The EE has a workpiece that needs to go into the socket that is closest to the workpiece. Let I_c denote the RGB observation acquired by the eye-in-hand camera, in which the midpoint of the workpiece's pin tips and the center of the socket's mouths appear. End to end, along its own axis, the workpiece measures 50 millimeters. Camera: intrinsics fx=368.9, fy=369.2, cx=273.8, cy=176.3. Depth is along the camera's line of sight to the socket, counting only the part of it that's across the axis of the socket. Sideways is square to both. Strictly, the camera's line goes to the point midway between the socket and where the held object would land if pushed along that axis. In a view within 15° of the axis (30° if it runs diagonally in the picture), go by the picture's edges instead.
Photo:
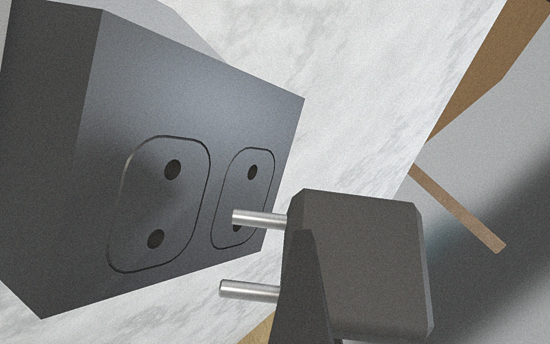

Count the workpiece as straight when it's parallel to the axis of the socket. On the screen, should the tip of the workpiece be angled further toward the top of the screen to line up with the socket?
Yes

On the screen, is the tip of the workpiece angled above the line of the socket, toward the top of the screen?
No

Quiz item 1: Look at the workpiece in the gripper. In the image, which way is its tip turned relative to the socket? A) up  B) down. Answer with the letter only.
B

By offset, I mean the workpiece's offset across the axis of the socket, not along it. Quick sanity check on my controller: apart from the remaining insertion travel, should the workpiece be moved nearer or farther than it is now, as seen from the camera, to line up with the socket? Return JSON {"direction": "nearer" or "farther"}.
{"direction": "nearer"}

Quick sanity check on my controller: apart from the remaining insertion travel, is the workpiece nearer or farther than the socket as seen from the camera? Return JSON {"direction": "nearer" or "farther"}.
{"direction": "farther"}

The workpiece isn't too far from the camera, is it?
Yes, it is.

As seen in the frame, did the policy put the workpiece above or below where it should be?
Below

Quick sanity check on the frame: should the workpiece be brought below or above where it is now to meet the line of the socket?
Above

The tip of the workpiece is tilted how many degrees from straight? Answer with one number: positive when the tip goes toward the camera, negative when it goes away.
+28°

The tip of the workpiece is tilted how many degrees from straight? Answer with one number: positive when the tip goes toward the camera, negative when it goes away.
+28°

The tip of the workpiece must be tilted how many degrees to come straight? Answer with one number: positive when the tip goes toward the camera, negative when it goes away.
-28°
